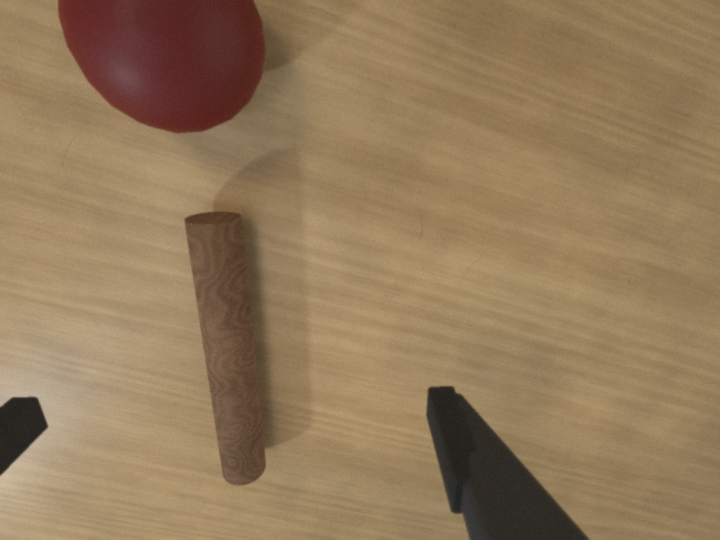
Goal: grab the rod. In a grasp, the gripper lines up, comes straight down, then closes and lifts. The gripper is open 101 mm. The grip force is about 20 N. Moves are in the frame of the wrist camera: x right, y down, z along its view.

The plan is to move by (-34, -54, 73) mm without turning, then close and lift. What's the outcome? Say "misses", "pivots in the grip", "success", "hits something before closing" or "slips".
success
